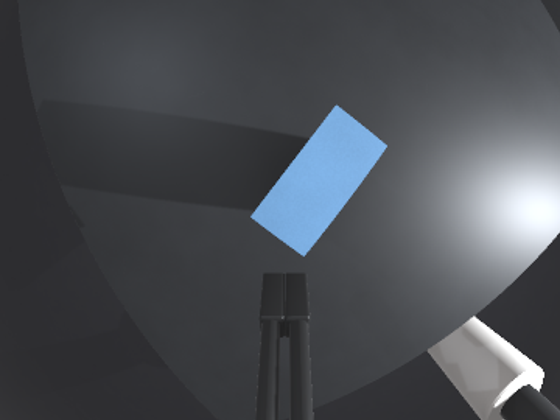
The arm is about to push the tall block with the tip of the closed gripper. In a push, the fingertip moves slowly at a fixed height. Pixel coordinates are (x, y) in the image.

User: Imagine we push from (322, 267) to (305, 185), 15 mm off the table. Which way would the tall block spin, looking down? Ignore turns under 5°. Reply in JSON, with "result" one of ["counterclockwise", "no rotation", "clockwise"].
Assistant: {"result": "clockwise"}
